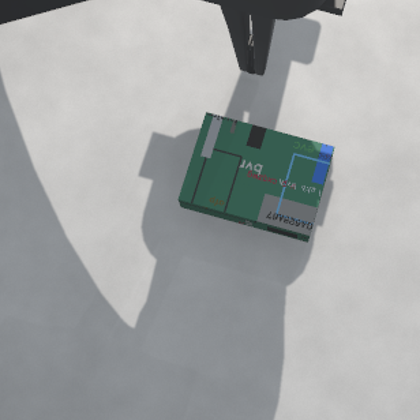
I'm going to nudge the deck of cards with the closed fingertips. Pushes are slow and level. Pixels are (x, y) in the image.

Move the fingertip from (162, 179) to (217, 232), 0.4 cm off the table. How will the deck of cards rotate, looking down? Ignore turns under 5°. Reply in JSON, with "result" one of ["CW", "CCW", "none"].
{"result": "CCW"}
